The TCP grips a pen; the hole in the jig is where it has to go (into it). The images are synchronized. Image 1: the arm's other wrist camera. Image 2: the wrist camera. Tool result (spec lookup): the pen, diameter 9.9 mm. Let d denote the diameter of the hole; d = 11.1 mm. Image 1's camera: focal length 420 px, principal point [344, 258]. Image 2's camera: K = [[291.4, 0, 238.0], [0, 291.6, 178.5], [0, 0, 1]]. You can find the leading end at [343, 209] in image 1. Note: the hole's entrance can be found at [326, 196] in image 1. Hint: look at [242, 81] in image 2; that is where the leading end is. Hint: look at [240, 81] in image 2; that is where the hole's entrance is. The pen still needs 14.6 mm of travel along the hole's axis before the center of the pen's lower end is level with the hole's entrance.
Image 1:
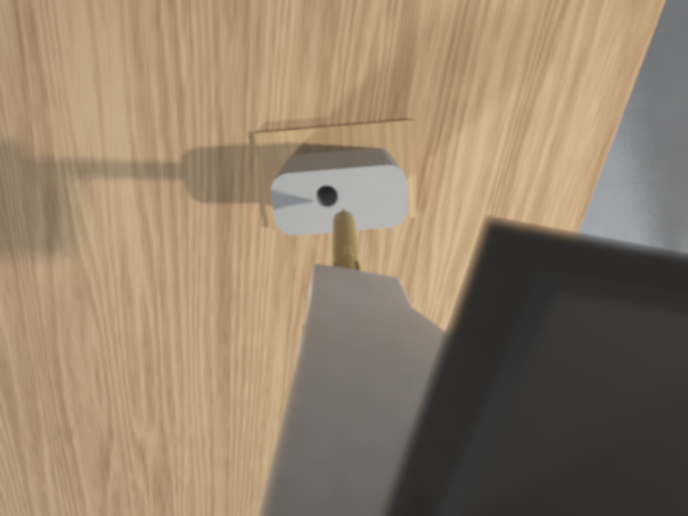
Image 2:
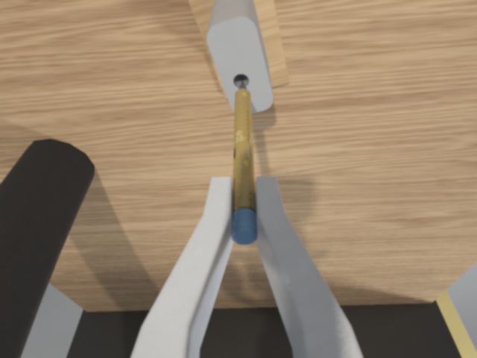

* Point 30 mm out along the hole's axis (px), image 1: [325, 214]
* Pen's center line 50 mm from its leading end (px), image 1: [345, 249]
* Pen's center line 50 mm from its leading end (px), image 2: [243, 127]
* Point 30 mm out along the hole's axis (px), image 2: [241, 105]
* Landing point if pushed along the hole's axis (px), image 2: [242, 70]
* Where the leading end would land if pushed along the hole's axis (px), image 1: [342, 201]

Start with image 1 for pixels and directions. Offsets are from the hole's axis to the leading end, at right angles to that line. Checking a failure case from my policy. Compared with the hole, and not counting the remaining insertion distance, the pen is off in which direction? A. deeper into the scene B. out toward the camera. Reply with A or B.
A

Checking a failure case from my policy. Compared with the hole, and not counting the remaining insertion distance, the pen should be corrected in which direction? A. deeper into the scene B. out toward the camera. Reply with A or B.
B

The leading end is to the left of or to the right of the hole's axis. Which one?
Right

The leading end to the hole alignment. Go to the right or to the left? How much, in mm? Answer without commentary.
Left, 8 mm

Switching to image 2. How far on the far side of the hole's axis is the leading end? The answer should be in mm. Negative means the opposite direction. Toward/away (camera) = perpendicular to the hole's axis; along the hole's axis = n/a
-8
